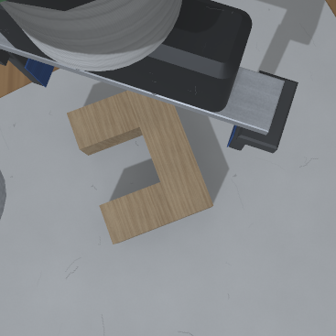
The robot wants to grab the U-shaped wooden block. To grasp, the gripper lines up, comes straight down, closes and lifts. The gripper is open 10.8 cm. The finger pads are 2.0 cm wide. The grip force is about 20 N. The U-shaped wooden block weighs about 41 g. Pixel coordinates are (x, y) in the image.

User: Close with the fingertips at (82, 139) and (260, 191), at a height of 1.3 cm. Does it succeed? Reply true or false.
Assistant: false
